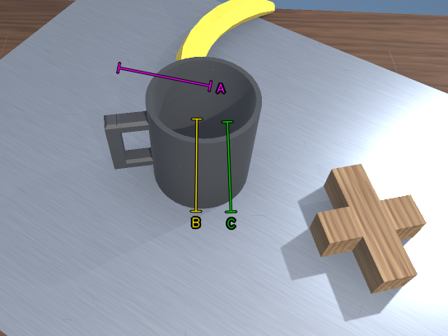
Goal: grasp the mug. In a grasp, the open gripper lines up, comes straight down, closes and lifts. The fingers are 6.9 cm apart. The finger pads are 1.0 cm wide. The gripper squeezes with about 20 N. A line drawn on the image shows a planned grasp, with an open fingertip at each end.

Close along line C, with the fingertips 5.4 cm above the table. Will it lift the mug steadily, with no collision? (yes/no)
yes
